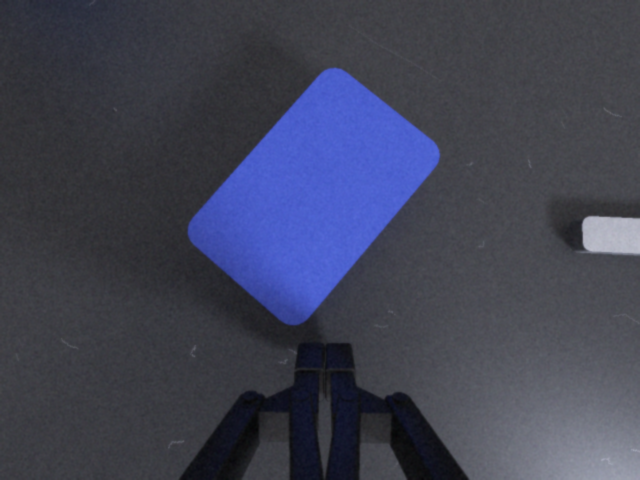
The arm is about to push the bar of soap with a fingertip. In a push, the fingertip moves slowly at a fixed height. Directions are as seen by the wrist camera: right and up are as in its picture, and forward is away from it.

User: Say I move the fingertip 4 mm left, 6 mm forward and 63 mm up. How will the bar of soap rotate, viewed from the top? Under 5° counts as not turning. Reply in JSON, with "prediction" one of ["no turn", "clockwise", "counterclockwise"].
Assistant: {"prediction": "clockwise"}

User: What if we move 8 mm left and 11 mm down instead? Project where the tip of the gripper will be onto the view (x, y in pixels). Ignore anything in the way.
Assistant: (306, 383)
